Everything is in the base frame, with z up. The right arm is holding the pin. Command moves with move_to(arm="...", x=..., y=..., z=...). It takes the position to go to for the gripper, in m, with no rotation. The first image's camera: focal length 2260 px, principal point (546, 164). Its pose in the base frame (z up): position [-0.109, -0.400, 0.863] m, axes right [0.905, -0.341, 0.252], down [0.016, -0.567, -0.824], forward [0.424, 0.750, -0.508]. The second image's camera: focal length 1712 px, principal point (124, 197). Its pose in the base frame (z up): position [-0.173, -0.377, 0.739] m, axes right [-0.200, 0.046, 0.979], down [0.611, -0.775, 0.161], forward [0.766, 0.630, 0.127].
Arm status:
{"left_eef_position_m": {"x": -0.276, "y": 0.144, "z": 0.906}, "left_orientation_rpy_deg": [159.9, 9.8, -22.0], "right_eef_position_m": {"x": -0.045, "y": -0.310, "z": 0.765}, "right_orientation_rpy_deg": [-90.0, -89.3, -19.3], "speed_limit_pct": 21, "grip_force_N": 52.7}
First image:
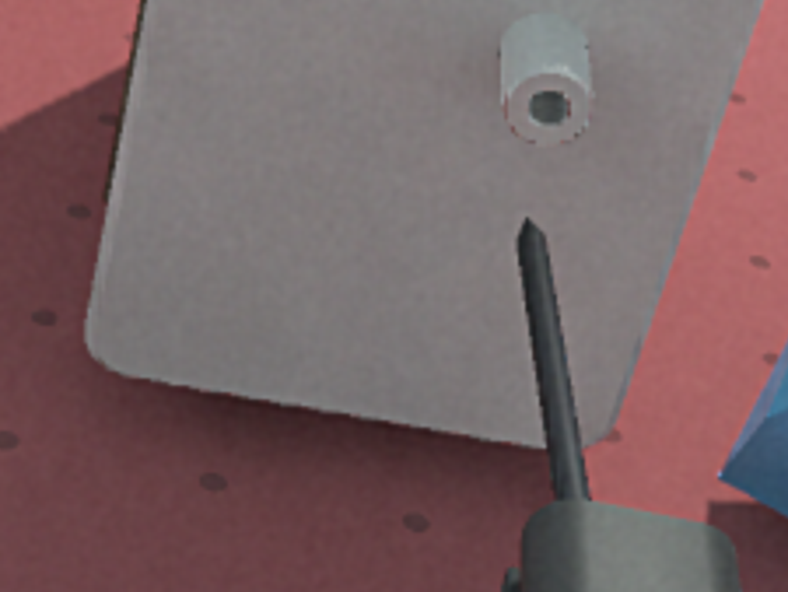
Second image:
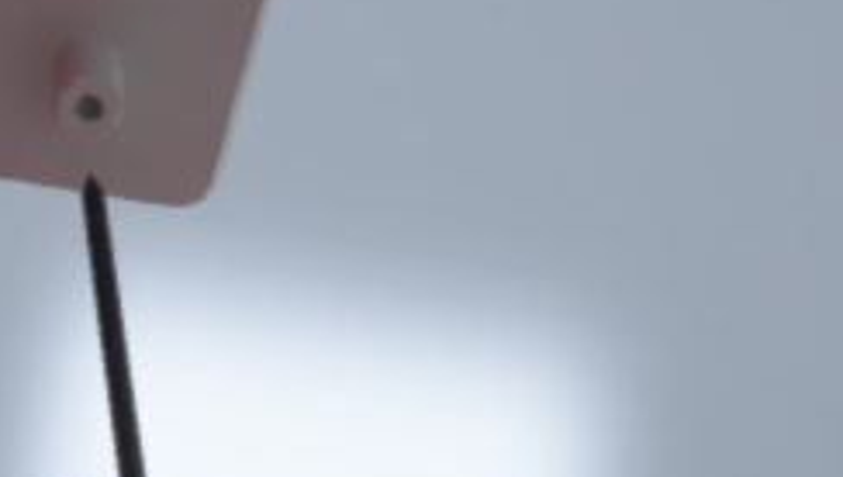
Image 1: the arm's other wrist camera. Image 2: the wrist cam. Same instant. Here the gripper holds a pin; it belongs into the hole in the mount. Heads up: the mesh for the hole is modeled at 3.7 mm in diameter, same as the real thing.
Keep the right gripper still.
move_to(arm="right", x=-0.045, y=-0.310, z=0.765)
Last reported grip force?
52.7 N
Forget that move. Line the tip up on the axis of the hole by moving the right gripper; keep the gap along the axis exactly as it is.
move_to(arm="right", x=-0.042, y=-0.311, z=0.765)
